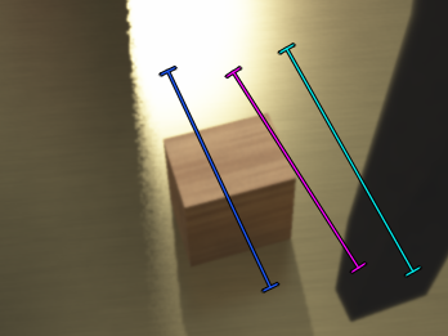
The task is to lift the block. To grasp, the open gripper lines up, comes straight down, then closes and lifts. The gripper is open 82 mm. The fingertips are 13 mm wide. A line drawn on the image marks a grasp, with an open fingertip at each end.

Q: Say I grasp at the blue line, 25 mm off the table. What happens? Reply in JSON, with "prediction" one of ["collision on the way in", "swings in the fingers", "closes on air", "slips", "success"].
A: {"prediction": "success"}
